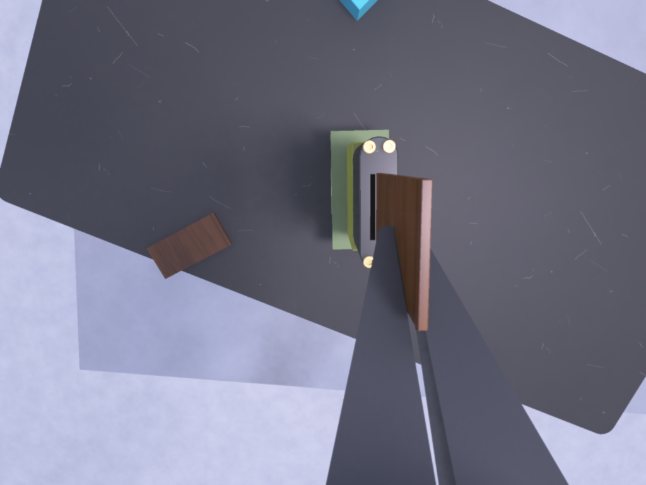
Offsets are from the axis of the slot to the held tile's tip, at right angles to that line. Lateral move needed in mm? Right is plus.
2.5 mm

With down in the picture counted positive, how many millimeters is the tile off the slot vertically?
-1.5 mm

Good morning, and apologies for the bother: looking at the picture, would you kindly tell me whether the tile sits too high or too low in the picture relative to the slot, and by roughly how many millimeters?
Too high, by 1.5 mm
